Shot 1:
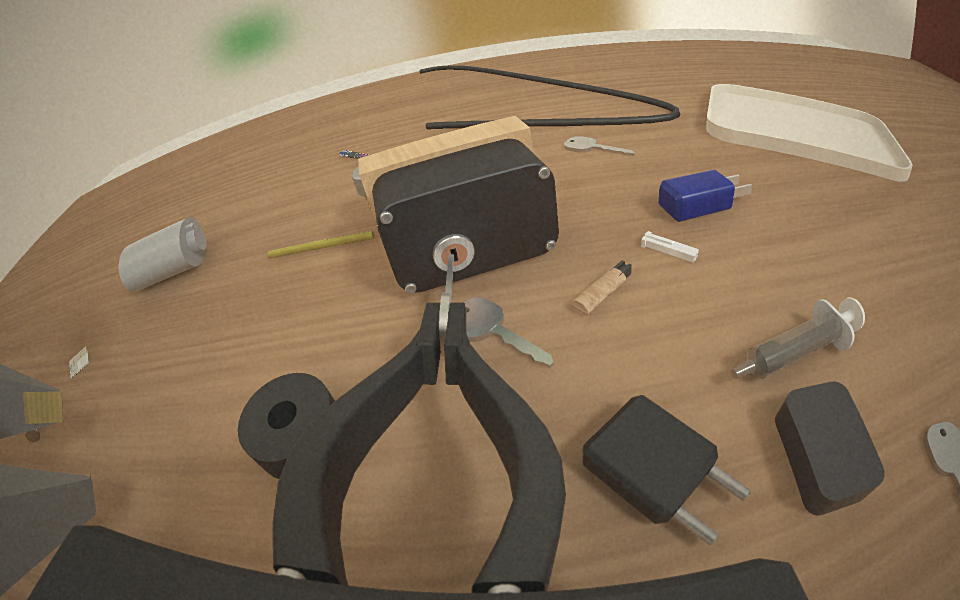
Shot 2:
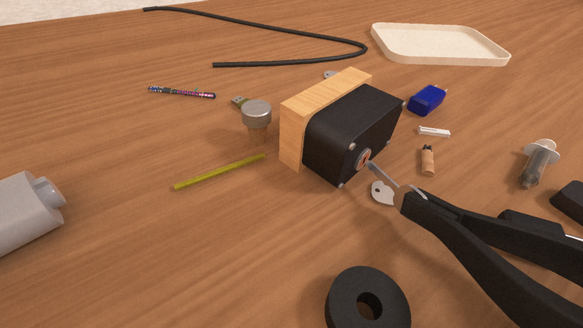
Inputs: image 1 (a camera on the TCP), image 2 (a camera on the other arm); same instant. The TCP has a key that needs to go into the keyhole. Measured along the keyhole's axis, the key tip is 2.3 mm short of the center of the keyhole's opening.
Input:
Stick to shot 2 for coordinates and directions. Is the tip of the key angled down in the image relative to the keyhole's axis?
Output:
no
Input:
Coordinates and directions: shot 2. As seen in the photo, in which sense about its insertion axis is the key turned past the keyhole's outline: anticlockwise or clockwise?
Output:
clockwise
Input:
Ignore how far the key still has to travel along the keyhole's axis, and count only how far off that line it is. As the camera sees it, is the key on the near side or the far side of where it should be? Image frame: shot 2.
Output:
the near side
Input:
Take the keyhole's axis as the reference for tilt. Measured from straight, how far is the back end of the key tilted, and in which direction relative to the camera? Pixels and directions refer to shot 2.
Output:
11°, toward the camera
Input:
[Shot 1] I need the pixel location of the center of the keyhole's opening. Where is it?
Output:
(454, 255)
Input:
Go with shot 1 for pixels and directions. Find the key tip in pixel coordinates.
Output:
(451, 256)
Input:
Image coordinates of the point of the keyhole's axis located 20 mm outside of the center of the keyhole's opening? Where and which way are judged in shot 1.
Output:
(464, 279)
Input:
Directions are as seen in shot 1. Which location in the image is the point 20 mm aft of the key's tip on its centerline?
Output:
(449, 284)
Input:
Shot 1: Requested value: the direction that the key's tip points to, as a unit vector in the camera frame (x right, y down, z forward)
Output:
[0.00, -0.67, 0.74]
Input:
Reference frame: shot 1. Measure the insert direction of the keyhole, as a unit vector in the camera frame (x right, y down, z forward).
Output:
[-0.26, -0.62, 0.74]
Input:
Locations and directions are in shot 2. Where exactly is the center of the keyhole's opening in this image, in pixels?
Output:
(364, 160)
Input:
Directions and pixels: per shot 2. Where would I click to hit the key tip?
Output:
(365, 161)
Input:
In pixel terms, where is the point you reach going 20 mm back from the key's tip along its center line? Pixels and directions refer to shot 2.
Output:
(384, 178)
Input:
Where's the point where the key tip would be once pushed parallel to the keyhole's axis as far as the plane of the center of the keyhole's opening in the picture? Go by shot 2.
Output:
(363, 160)
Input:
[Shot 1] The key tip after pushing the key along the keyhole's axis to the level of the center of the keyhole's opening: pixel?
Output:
(450, 253)
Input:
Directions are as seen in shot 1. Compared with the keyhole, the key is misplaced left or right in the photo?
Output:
Left
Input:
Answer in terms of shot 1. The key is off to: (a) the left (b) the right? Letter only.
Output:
a
